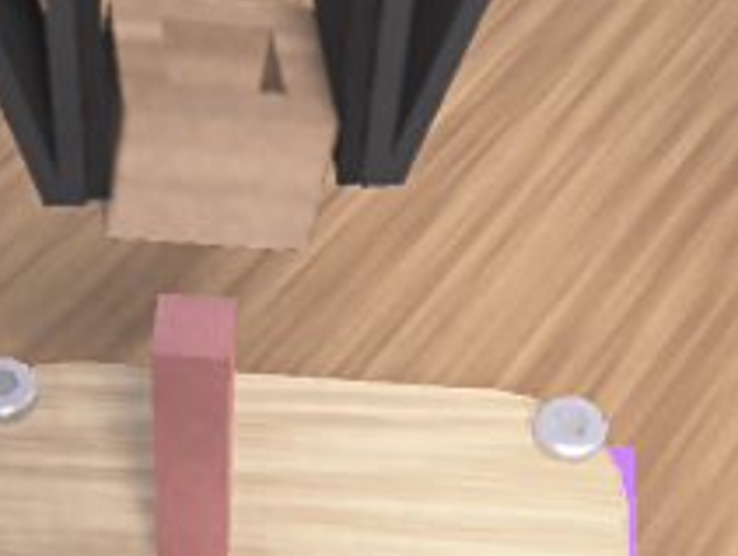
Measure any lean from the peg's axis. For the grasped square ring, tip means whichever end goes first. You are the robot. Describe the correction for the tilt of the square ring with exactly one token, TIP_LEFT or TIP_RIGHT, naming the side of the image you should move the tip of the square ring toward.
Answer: TIP_RIGHT

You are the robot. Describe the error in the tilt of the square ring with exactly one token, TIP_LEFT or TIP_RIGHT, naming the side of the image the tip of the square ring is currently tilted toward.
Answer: TIP_LEFT

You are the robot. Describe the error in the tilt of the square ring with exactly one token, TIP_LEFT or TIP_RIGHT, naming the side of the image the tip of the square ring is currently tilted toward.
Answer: TIP_LEFT

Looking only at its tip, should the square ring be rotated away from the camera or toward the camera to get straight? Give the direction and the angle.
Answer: Away from the camera, 10°

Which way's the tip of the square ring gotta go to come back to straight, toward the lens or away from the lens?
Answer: Away

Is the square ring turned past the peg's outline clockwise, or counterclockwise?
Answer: counterclockwise
